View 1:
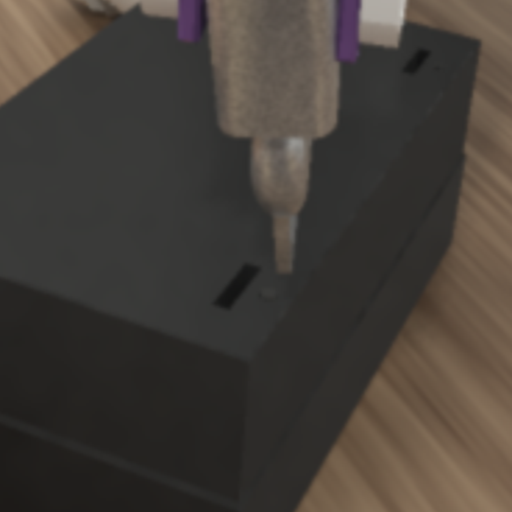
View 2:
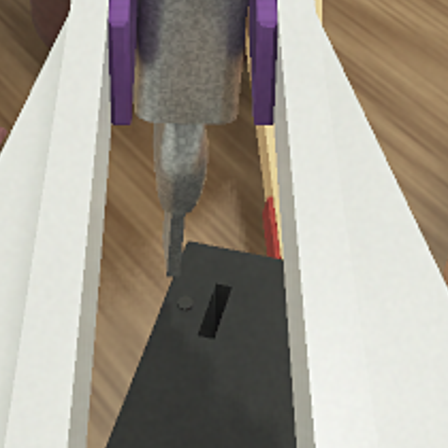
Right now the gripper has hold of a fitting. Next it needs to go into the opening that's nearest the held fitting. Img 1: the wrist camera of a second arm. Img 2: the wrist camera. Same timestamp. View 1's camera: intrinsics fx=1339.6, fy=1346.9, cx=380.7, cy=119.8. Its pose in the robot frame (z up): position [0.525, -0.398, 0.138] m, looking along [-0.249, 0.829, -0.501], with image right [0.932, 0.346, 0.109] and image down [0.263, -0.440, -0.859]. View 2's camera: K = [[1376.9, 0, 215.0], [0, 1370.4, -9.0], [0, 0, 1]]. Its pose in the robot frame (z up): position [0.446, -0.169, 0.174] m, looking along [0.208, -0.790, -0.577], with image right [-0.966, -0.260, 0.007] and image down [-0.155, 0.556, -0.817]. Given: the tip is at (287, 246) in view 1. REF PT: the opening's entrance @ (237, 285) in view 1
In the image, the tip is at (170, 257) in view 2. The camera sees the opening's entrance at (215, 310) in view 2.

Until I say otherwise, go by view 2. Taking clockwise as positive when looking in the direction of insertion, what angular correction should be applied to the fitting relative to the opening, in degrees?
20.0°
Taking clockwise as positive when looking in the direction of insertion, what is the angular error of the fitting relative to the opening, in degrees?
-20.0°
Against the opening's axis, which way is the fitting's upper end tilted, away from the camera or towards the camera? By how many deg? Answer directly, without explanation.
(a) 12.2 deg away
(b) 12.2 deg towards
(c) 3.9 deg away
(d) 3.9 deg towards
a
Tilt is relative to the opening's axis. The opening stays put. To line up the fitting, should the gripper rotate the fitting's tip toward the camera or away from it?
Rotate the tip 12.2° away from the camera.
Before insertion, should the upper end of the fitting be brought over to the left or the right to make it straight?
left
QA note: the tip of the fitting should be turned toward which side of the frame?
Right
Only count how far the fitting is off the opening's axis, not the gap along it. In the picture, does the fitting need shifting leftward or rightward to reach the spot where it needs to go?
It needs shifting rightward.
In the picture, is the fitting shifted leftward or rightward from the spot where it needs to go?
It's shifted leftward.
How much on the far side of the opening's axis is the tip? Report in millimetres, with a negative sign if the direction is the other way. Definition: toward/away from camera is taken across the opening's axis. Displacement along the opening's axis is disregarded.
1.7
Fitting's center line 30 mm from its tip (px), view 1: (276, 35)
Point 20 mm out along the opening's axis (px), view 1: (247, 138)
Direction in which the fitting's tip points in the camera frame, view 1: [-0.01, 0.74, 0.67]
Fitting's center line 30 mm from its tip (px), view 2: (188, 38)
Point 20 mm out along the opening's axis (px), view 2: (216, 194)
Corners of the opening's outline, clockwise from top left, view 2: (216, 283), (232, 286), (214, 339), (197, 335)
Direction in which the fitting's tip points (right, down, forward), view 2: [-0.08, 0.92, 0.39]
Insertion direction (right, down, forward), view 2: [-0.01, 0.82, 0.58]
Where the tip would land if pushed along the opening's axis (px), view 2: (171, 300)
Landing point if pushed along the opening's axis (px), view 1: (282, 301)
